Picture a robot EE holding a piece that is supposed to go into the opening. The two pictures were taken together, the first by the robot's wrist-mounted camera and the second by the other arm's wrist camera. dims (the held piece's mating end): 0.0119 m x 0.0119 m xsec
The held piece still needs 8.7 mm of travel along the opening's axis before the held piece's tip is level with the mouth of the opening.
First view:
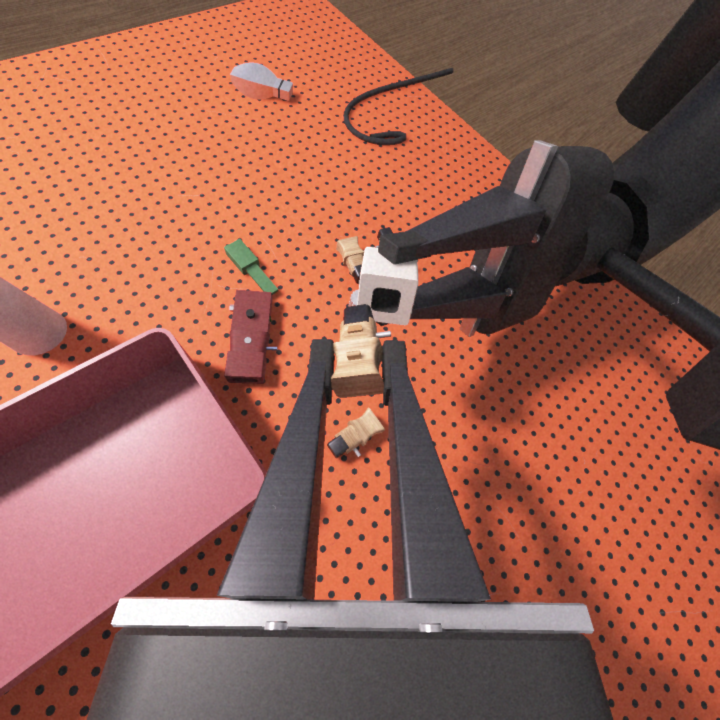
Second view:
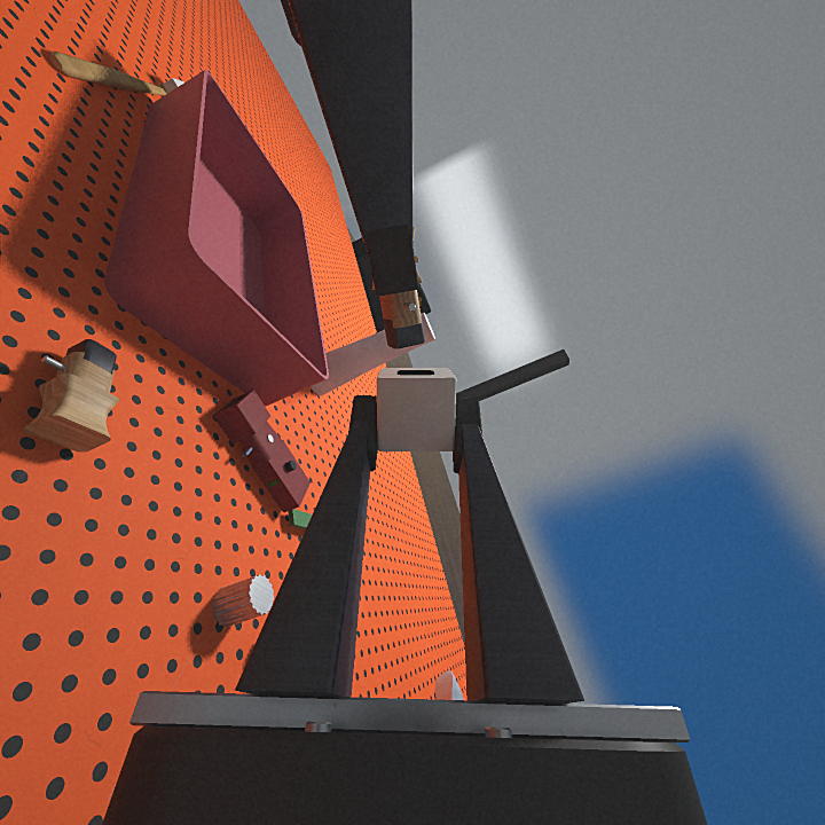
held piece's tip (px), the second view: (406, 344)
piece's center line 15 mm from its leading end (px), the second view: (399, 302)
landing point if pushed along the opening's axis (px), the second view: (406, 368)
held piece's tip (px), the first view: (359, 314)
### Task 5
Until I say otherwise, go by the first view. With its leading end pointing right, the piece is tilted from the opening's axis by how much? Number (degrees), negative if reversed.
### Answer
-5.2
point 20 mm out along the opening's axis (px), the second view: (415, 311)
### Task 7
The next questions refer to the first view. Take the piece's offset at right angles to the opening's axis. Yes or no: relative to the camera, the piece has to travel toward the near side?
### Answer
Yes
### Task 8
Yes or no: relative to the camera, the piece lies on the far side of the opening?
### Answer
Yes
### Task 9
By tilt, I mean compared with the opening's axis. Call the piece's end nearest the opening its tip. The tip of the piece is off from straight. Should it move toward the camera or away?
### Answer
away
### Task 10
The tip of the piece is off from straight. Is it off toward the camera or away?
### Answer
toward
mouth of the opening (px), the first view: (385, 300)
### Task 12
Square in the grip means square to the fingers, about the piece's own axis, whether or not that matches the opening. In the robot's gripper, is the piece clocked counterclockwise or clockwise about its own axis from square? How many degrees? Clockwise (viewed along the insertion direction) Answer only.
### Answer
counterclockwise, 13.4°
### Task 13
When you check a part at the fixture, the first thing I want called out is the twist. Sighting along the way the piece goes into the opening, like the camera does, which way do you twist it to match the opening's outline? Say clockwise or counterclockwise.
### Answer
clockwise
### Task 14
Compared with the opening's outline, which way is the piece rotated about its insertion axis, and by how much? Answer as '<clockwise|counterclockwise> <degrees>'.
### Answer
counterclockwise 17.8
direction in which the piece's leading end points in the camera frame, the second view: [0.16, 0.93, 0.33]
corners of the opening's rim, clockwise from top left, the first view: (373, 286), (402, 290), (397, 314), (370, 310)
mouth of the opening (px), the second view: (415, 372)
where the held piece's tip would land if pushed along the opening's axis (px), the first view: (360, 303)
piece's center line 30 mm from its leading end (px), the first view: (358, 370)
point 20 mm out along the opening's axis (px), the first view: (383, 328)
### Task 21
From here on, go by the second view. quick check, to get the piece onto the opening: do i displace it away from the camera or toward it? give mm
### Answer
toward the camera, 10.9 mm
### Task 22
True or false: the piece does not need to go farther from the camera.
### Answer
True
